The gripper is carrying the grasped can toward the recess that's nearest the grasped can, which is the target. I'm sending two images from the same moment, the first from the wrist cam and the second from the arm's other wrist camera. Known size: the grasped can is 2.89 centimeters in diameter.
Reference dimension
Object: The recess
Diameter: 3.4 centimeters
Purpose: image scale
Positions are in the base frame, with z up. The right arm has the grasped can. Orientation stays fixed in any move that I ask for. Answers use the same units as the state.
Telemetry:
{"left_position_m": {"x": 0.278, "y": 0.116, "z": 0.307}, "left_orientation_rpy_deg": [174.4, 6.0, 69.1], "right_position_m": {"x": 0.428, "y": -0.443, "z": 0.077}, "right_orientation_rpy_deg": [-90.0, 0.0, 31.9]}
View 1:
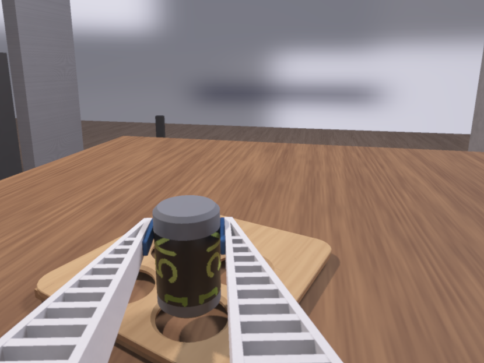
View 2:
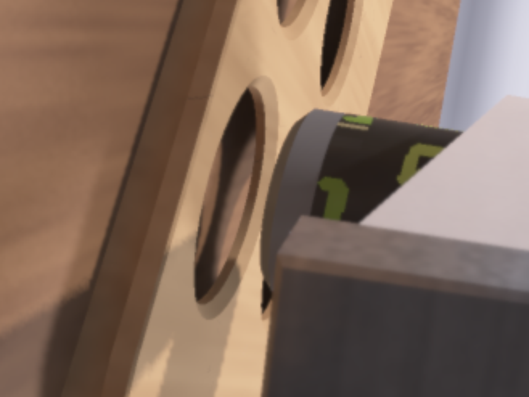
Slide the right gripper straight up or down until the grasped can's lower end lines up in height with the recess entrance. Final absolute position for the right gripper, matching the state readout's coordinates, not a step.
{"x": 0.428, "y": -0.443, "z": 0.070}
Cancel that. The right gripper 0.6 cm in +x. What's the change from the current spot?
{"x": 0.006, "y": 0.000, "z": 0.000}
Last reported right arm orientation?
[-90.0, 0.0, 31.9]
